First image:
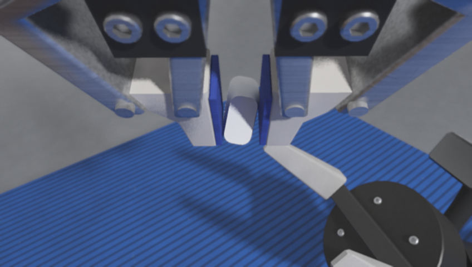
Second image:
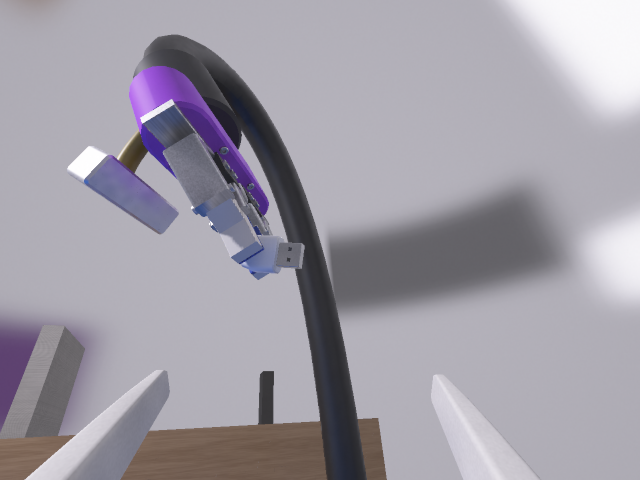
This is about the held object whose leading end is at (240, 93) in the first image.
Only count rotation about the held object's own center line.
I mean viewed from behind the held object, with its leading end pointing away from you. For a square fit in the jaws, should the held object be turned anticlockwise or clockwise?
anticlockwise
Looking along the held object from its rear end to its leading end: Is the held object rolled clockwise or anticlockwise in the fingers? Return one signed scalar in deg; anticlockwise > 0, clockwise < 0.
-11.3
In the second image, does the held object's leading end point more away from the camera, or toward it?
toward
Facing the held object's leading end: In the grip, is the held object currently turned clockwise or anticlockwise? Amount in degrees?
11.3° anticlockwise
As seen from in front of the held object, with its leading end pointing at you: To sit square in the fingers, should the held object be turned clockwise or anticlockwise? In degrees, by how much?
11.3° clockwise
